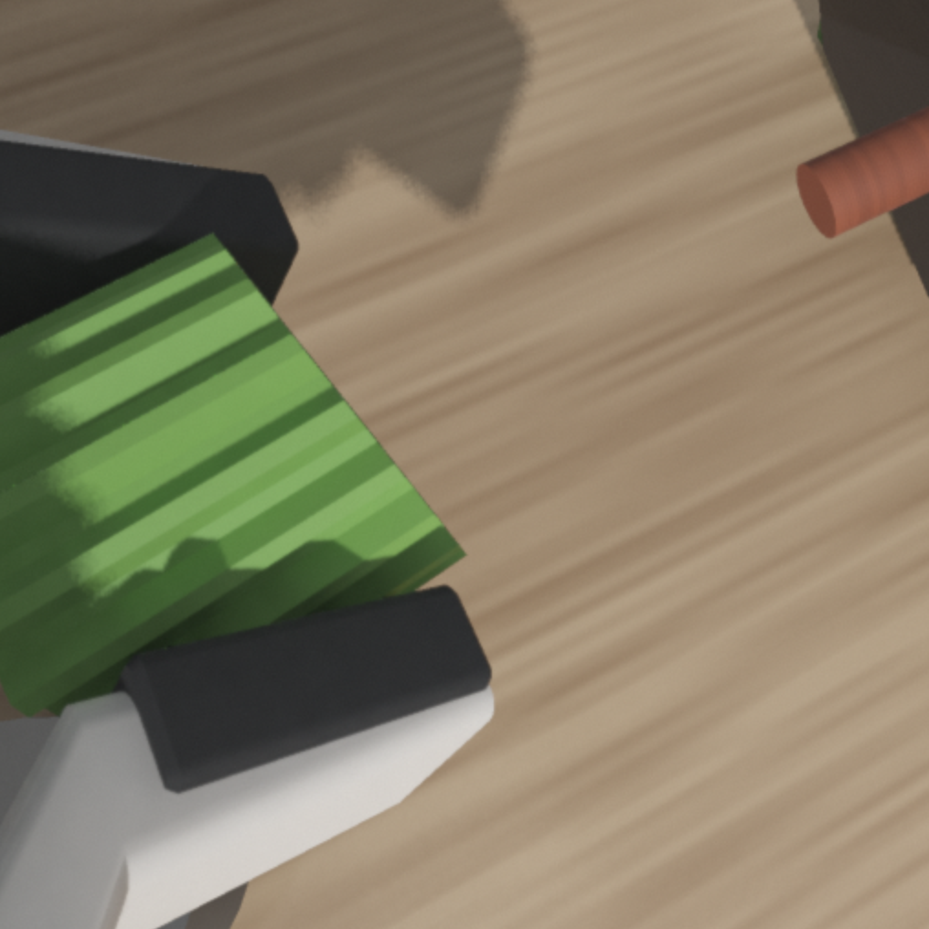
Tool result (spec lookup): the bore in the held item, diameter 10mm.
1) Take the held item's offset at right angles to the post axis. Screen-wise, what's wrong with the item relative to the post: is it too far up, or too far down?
It's too far up on the screen.

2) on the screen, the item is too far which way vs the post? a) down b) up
b

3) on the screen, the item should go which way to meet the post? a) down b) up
a

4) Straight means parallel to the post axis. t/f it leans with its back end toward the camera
true

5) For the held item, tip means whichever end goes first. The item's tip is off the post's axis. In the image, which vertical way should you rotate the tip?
Down

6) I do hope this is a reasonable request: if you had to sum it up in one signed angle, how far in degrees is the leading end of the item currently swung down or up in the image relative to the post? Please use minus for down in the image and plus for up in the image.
+6.2°

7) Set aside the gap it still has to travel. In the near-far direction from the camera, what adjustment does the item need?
Move it farther from the camera.

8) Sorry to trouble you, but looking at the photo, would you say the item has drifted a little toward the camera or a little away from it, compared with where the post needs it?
toward

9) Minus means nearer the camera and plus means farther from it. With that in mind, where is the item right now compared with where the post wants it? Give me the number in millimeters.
-9.0 mm
